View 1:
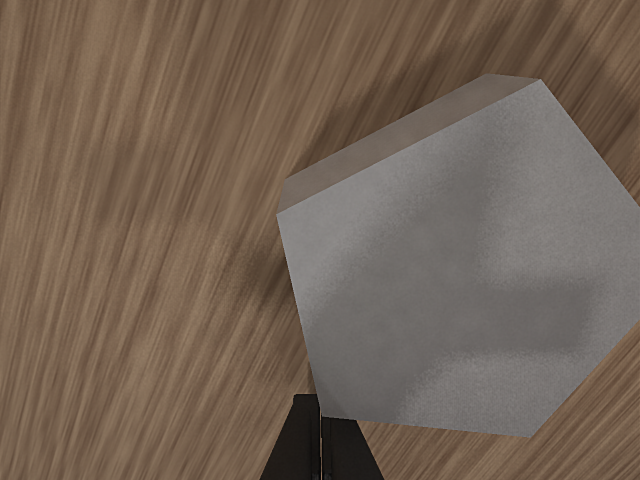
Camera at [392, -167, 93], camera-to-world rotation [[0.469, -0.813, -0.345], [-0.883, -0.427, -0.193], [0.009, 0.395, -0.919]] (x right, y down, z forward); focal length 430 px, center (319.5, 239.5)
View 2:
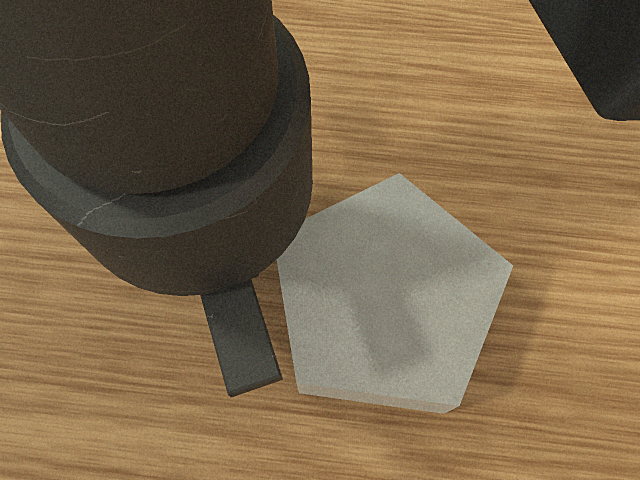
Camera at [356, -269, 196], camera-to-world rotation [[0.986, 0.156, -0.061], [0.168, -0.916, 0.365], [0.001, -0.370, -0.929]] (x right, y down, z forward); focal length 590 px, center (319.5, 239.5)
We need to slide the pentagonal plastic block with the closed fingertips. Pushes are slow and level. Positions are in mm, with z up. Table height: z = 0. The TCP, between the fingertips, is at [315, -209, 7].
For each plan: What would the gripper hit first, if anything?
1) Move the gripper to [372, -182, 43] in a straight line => The pentagonal plastic block
